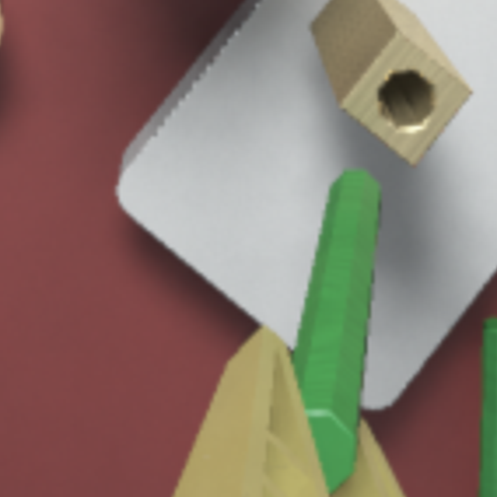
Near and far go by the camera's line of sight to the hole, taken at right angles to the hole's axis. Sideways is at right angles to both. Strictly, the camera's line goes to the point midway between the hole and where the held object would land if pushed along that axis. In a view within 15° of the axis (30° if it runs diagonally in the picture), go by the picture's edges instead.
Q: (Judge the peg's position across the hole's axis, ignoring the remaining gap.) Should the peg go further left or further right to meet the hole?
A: right

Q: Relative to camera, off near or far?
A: Far

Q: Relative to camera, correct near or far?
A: Near

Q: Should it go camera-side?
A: Yes.

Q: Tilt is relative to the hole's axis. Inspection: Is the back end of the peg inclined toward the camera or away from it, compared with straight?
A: The back end is inclined 5° toward the camera.

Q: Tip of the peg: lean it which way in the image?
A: Left

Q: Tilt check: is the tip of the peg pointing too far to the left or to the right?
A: right
